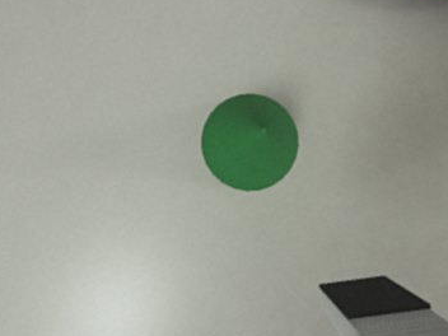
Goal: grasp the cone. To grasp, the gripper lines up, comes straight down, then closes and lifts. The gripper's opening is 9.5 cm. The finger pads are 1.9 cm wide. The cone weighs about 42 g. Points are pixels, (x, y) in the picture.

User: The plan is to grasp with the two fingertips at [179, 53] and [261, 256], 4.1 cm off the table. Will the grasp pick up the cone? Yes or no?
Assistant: No
